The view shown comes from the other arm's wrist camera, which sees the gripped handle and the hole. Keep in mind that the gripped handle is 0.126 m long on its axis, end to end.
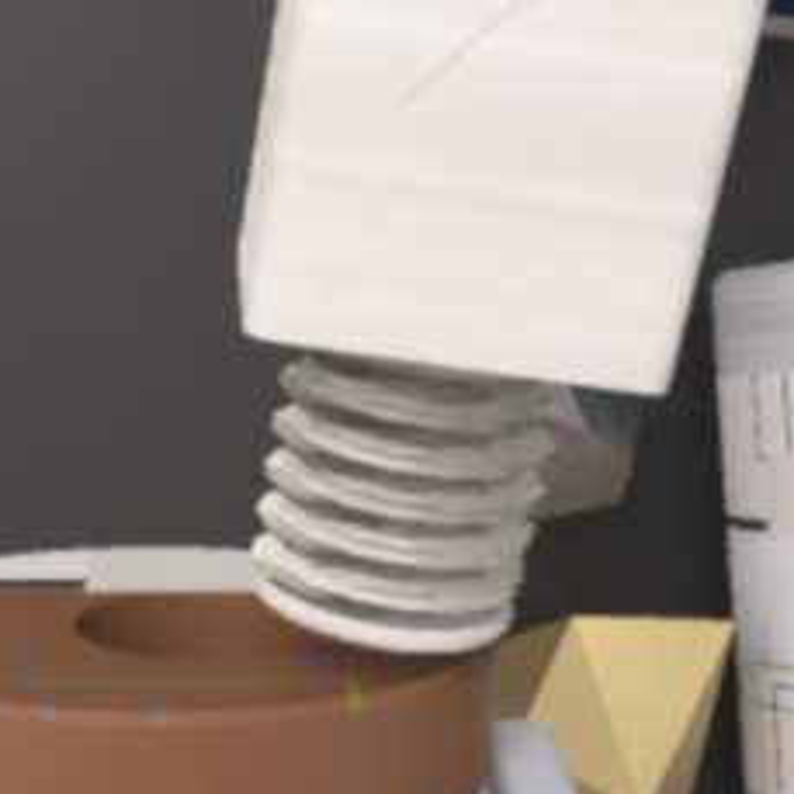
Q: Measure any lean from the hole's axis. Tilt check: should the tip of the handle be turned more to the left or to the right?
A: right

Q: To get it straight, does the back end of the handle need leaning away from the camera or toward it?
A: Away from the camera

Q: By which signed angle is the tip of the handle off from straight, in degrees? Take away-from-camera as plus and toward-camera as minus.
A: +8°

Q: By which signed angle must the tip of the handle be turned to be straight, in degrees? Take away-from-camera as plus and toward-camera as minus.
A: -8°

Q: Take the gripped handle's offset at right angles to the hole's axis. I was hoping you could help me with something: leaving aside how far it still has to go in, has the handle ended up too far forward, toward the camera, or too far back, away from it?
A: forward

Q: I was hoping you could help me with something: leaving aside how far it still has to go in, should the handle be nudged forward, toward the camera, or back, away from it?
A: back

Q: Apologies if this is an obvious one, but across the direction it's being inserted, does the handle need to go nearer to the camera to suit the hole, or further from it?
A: further

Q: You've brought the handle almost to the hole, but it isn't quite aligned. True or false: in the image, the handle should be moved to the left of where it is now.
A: True
